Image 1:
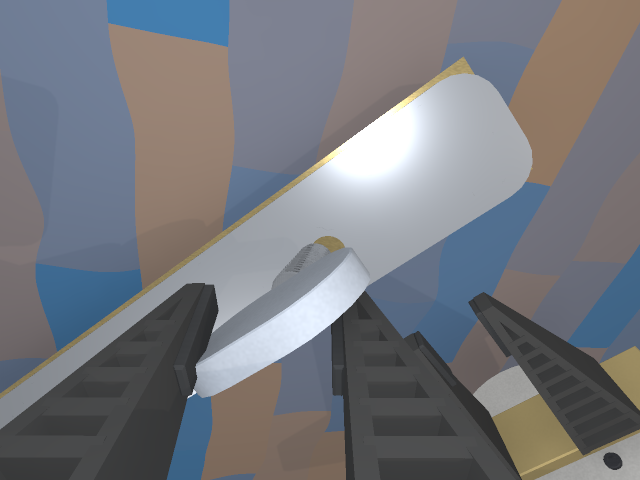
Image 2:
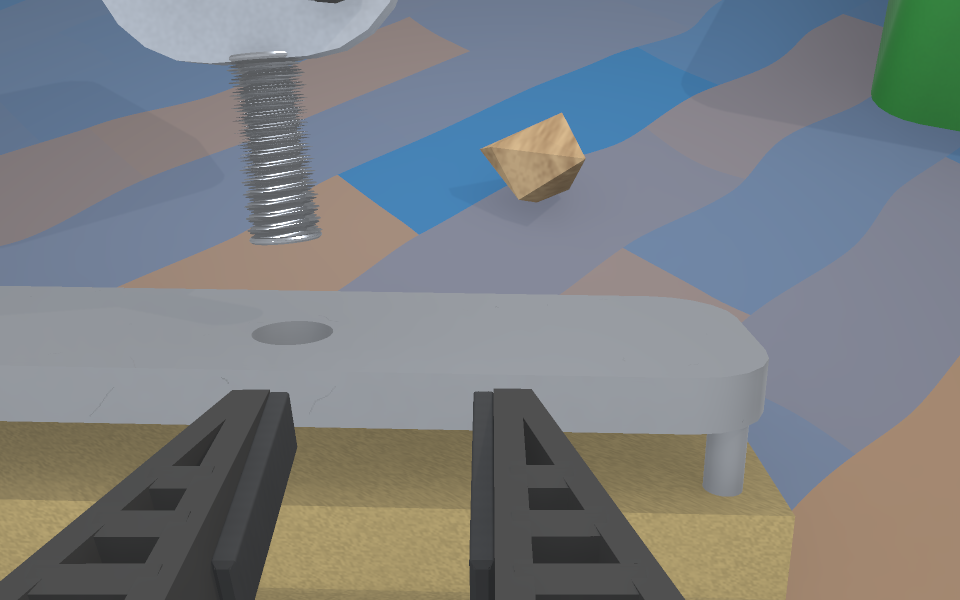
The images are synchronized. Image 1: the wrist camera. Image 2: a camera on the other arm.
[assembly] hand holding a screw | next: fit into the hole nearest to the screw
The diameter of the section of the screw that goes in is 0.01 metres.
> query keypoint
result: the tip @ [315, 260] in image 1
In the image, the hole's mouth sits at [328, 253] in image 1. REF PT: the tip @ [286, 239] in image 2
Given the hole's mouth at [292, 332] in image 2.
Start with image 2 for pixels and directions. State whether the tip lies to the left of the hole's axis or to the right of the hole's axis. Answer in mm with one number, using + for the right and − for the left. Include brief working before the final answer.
Tip at [286, 239], hole at [292, 332]
Gap along the axis ≈ 12.2 mm
Pushed straight in, it lands at [290, 326]
Its miss has a component of 1.9 px to the left
Scale that way ≈ 7.46 px/mm
Offset = 1.9 / 7.46 = 0.3 mm
Answer: -0.3
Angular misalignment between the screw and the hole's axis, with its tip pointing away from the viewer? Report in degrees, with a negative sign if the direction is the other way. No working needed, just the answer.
-4
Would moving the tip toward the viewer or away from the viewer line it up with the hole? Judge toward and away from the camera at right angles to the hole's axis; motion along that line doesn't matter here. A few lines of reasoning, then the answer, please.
Image 2: tip at [286, 239], hole at [292, 332]
Image 1: tip at [315, 260], hole at [328, 253]
Let g be the gap along the axis, d the offset away from image 2's camera, and s the offset to the right in image 2
s ≈ -0.2 mm
In image 2 it looks 12.5 mm out along the axis: 0.95 g + 0.3 d = 12.5
In image 1 it looks -2.7 mm across the axis (right is positive): -0.91 d + 0.42 s = -2.7
Solving: g = 12.3 mm, d = 2.9 mm
Answer: toward
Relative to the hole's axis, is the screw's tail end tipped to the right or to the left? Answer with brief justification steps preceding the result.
Tip at [286, 239]
20 mm back along its center line: [268, 87]
If it were straight, that would be at [278, 87]
The difference has a component of 10.9 px to the left
At about 7.92 px/mm, that's 10.9 / 7.92 = 1.4 mm
Its tail end leans asin(1.4 / 20) = 4° that way, so its tip points to the right
Answer: left
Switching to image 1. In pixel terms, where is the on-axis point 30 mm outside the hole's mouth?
[317, 290]
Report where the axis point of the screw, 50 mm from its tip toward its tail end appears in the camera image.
[249, 352]
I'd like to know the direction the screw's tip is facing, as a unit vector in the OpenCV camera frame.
[0.20, -0.25, 0.95]
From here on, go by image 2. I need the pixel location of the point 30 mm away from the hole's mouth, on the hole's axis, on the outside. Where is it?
[281, 106]
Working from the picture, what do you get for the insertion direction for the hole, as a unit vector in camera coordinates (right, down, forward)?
[-0.01, 0.96, 0.27]
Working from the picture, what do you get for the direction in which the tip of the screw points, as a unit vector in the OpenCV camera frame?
[0.07, 0.98, 0.21]
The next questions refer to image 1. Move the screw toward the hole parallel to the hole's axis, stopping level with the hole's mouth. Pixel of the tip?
[320, 247]
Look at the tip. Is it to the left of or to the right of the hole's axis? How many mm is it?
left, 2.7 mm
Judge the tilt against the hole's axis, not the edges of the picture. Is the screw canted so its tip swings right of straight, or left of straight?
Right
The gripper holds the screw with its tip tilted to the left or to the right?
The tip is tilted to the right.
